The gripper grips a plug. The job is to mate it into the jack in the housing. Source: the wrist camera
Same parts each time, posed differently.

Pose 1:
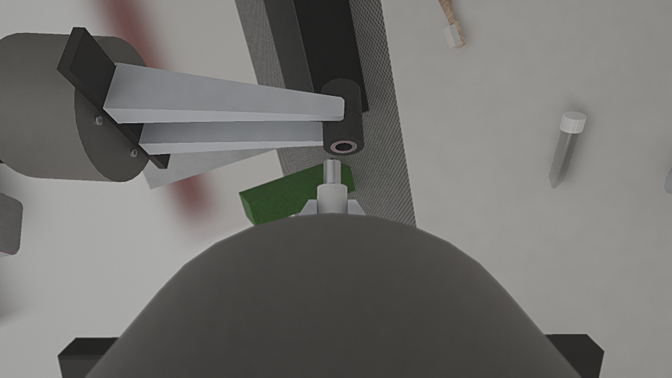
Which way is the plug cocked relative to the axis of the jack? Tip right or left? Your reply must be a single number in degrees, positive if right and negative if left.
2
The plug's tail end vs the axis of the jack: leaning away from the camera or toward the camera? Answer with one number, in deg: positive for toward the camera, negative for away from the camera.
-5
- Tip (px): (332, 160)
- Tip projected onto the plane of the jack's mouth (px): (331, 141)
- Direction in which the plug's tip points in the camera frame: [-0.01, -0.96, 0.29]

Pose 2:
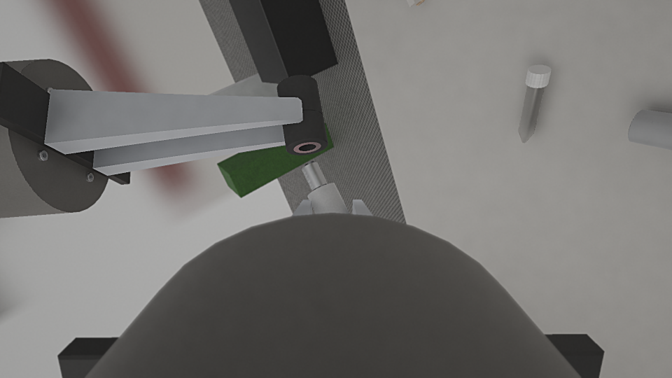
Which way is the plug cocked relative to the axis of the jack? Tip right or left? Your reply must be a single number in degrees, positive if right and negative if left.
-16
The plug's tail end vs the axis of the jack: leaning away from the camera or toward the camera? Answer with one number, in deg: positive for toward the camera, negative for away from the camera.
-3
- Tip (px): (308, 164)
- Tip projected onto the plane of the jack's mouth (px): (305, 144)
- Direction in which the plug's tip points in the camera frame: [-0.43, -0.88, 0.18]
